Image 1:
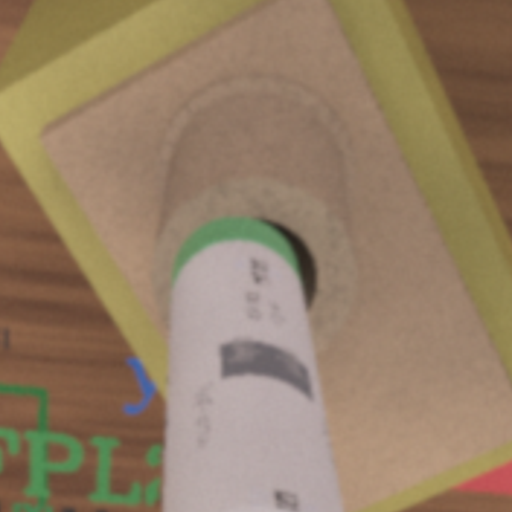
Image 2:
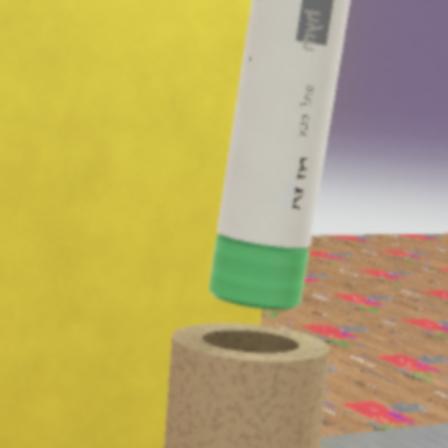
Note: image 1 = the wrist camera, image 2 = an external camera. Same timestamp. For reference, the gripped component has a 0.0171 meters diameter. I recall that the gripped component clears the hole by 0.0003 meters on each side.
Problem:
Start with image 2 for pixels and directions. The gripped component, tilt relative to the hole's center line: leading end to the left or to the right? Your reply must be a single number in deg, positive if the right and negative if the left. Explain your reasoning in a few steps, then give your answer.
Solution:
Leading end at (253, 300)
50 mm back along its center line: (297, 25)
If it were straight, that would be at (276, 23)
The difference has a component of 20.3 px to the right
At about 5.67 px/mm, that's 20.3 / 5.67 = 3.6 mm
Its tail end leans asin(3.6 / 50) = 4° that way, so its leading end points to the left
Answer: -4
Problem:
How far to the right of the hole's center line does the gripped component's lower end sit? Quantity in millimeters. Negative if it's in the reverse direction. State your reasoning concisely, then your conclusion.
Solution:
Leading end at (253, 300), hole at (250, 341)
Gap along the axis ≈ 6.7 mm
Pushed straight in, it lands at (250, 336)
Its miss has a component of 0.5 px to the left
Scale that way ≈ 5.47 px/mm
Offset = 0.5 / 5.47 = 0.1 mm
Answer: -0.1
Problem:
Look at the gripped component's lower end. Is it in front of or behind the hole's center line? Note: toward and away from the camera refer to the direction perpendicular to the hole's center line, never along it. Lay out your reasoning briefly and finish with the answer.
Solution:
Image 2: leading end at (253, 300), hole at (250, 341)
Image 1: leading end at (235, 277), hole at (254, 280)
Let g be the gap along the axis, d the offset away from image 2's camera, and s the offset to the right in image 2
s ≈ -0.1 mm
In image 2 it looks 7.4 mm out along the axis: 0.97 g + 0.23 d = 7.4
In image 1 it looks -0.3 mm out along the axis: 0.37 g - 0.72 d - 0.59 s = -0.3
Solving: g = 6.7 mm, d = 3.9 mm
Answer: Behind
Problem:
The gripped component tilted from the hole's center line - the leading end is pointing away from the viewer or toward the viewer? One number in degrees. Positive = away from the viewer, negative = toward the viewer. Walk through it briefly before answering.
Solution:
If it were straight, the gripped component would be seen about 79° from end-on
It's seen about 80° from end-on
Its tail end leans 80 - 79 = 1° away from the viewer, so its leading end points toward the viewer
Answer: -1
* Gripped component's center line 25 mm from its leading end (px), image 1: (240, 343)
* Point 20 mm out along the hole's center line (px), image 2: (259, 232)
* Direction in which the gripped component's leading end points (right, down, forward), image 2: [-0.15, 0.97, 0.18]
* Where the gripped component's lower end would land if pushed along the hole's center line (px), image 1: (236, 259)
